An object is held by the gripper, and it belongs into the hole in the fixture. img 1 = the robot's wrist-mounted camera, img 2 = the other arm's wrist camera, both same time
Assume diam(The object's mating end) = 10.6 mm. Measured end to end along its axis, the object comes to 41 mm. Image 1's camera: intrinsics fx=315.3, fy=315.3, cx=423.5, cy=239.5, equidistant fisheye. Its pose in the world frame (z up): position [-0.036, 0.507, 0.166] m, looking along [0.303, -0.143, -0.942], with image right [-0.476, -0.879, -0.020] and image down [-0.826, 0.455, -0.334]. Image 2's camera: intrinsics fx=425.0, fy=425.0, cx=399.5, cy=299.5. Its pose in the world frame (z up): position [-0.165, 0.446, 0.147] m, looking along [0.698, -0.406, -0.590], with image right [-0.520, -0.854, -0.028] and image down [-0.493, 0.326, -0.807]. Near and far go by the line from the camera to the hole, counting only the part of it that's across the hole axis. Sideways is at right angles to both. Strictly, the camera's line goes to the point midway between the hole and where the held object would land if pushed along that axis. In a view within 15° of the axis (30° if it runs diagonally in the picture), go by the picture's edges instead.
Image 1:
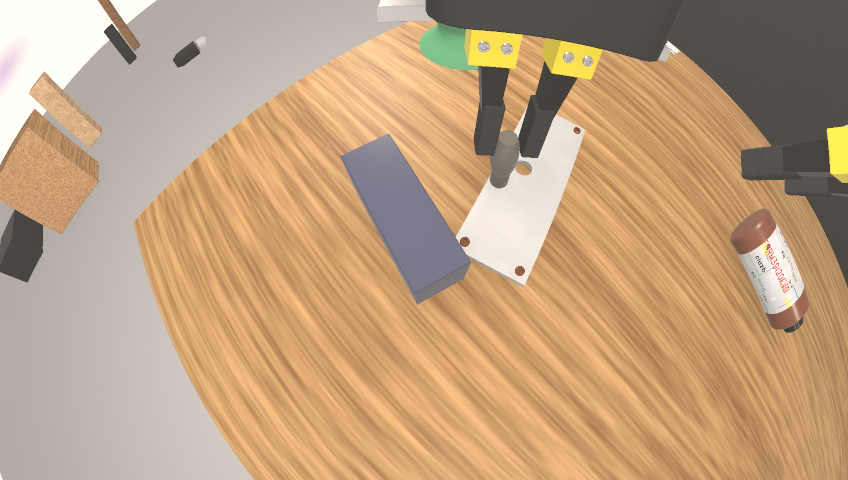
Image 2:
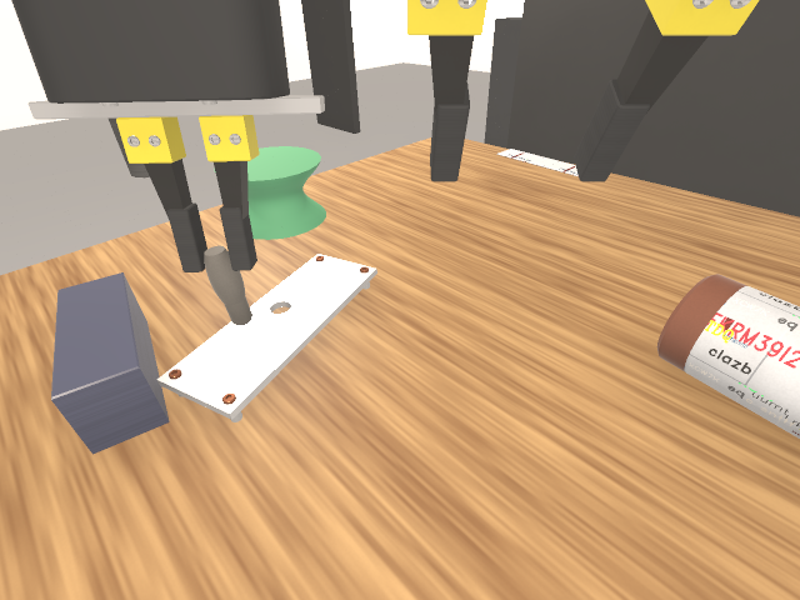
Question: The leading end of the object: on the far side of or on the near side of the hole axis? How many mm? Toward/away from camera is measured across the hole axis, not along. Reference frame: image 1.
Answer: 17.3 mm to the near side

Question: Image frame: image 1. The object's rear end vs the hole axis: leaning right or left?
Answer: Left

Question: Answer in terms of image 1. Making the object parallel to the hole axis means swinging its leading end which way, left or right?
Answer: Left
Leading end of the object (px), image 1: (498, 181)
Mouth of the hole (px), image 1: (523, 167)
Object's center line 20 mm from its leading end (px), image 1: (502, 162)
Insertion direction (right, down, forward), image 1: [0.02, 0.33, 0.94]
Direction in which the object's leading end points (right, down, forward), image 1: [0.09, 0.33, 0.94]
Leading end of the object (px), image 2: (243, 320)
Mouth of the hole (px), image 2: (280, 307)
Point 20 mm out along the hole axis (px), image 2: (273, 276)
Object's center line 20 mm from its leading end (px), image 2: (229, 288)
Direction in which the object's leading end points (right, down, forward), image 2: [0.10, 0.80, 0.59]
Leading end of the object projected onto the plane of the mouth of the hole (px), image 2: (243, 321)
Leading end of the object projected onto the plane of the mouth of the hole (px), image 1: (498, 182)

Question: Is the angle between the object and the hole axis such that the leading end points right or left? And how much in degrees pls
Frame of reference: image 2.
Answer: 4° right
